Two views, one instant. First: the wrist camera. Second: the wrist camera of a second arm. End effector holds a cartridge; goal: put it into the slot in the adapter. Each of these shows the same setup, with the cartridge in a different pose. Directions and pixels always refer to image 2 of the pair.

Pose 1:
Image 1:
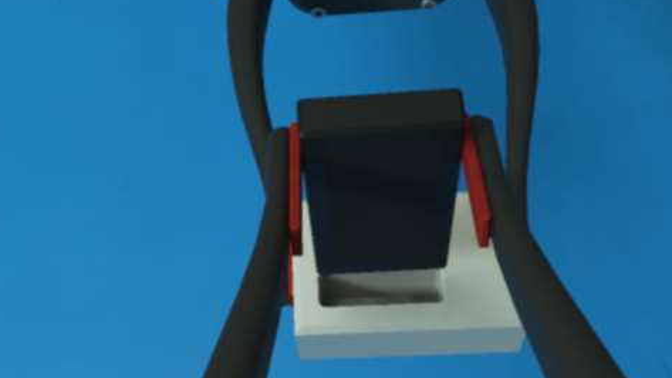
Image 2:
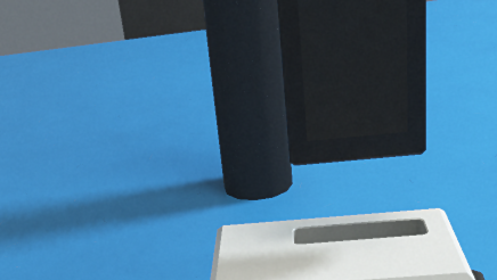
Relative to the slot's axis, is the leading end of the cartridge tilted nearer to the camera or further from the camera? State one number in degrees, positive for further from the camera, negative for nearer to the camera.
0
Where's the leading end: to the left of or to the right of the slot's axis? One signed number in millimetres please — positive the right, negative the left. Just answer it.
0
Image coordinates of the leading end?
(356, 155)
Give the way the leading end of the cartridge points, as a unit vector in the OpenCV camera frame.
[0.11, 0.88, 0.47]

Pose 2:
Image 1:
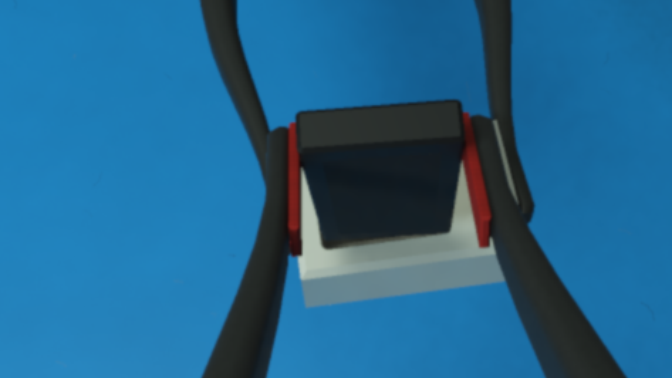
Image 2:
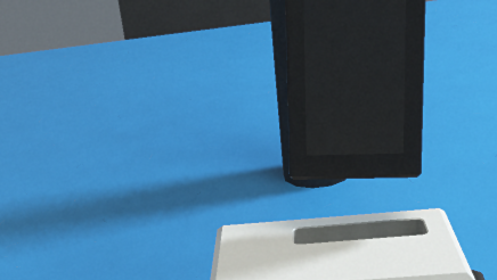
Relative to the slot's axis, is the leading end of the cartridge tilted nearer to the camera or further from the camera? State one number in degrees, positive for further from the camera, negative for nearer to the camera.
-10
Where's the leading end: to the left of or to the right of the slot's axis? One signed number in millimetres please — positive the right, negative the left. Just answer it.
0
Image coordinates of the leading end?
(354, 175)
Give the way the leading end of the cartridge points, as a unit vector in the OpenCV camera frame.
[0.05, 0.95, 0.31]

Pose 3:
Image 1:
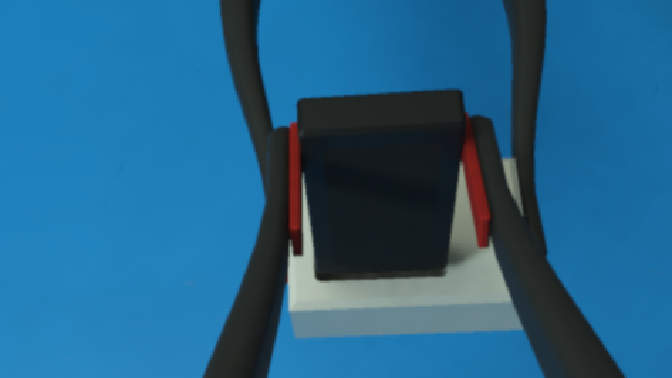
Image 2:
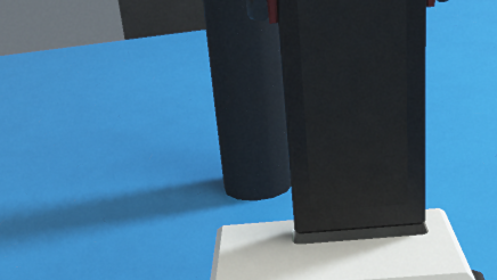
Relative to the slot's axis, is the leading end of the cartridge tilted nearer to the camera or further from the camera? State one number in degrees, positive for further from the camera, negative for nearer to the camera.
0
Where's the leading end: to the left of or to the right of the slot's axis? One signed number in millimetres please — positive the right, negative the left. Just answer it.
0
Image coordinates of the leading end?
(358, 223)
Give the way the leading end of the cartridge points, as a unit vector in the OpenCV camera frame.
[0.11, 0.88, 0.47]
